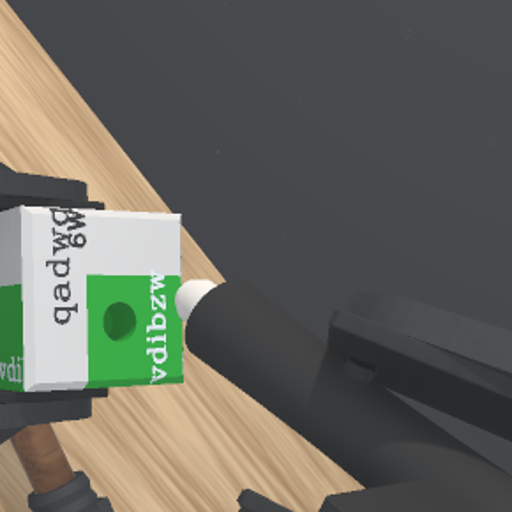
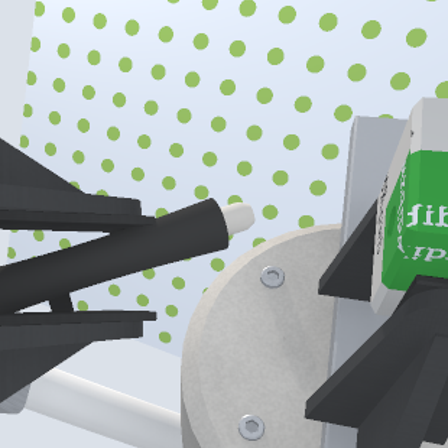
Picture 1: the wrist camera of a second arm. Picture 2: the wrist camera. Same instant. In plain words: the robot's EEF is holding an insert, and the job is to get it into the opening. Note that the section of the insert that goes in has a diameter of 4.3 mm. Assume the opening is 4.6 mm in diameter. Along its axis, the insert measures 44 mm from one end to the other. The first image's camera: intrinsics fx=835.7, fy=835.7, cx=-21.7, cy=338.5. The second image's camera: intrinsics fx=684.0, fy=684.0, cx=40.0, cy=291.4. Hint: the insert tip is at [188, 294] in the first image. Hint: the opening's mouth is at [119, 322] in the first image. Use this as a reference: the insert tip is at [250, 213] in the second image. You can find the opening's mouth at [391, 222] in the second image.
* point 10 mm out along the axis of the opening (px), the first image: [175, 320]
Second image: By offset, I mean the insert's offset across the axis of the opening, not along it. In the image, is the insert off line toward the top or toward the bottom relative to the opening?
Toward the bottom
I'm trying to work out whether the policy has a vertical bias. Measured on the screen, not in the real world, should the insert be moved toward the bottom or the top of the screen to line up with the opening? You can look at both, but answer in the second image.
Top
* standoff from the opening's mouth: 18 mm
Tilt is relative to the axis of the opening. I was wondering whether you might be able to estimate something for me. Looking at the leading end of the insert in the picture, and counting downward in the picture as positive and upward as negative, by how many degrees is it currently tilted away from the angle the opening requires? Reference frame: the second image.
-23.1°
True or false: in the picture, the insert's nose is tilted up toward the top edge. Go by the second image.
True
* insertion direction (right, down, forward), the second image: [0.94, 0.14, -0.30]
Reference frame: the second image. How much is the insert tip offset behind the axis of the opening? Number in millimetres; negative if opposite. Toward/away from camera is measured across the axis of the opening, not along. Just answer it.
5
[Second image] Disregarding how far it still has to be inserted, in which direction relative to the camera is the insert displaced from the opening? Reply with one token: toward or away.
away
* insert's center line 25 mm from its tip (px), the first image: [403, 459]
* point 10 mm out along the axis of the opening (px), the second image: [310, 214]
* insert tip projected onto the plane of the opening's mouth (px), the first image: [85, 302]
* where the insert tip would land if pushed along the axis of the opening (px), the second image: [384, 227]
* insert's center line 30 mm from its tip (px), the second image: [54, 274]
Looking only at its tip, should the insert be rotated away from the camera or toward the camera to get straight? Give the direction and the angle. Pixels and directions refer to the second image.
Toward the camera, 20.1°
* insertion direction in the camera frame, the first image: [-0.42, 0.00, 0.91]
